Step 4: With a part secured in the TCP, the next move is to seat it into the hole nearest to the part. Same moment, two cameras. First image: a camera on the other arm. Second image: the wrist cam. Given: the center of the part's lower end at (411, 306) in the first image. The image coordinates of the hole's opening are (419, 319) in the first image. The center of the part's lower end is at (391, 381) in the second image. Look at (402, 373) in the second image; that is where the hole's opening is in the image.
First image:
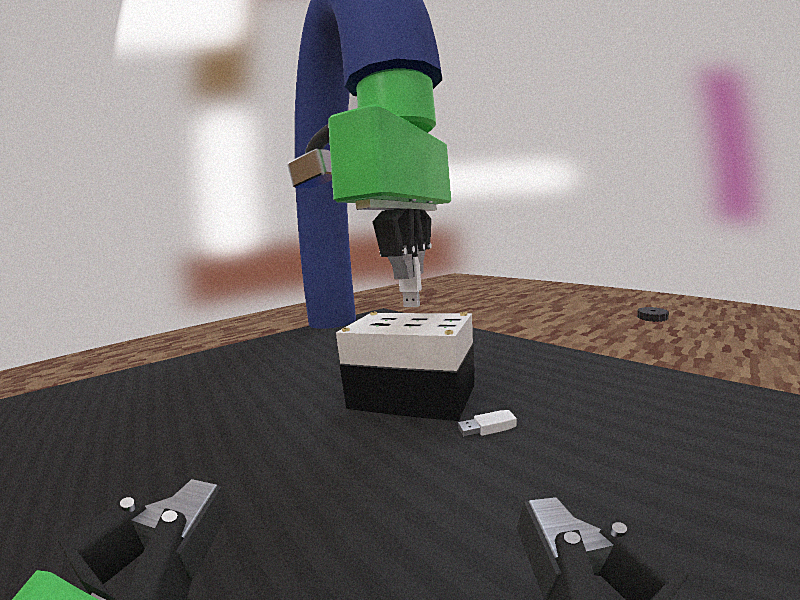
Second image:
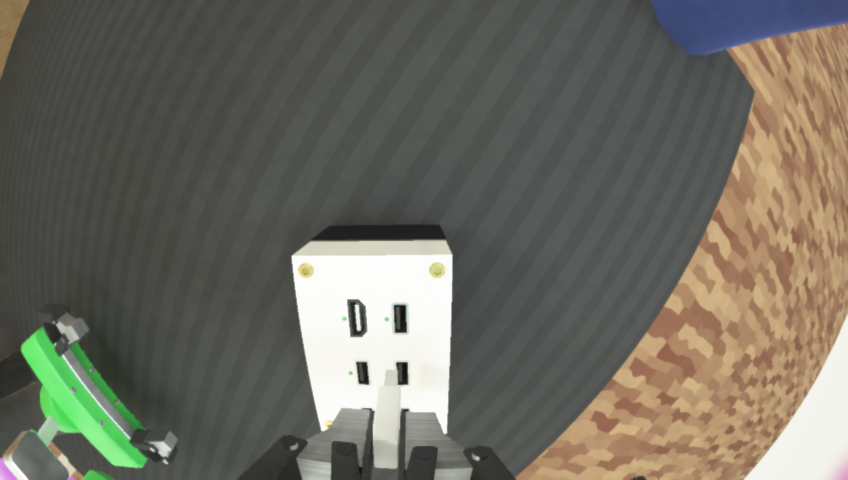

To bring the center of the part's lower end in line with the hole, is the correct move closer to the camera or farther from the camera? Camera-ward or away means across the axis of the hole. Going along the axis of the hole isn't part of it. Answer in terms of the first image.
Farther

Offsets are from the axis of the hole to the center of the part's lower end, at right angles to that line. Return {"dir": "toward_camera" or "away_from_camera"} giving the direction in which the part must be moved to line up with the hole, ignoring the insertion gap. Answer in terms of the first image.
{"dir": "away_from_camera"}

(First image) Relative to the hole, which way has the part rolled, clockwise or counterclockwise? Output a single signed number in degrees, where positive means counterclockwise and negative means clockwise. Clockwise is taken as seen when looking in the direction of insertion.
-3

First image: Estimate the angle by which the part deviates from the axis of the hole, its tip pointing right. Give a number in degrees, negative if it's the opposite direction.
0

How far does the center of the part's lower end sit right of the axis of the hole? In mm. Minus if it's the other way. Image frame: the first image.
-5.2

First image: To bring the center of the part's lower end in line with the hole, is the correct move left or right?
Right
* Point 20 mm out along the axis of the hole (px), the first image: (417, 294)
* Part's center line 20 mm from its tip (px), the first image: (409, 280)
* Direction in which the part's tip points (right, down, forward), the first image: [0.08, 0.98, 0.21]
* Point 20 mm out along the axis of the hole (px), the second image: (401, 404)
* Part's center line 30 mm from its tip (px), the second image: (386, 437)
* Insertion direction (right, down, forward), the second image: [-0.03, -0.19, 0.98]
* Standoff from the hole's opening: 11.2 mm
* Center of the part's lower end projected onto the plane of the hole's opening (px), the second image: (392, 365)
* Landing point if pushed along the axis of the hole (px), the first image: (413, 320)
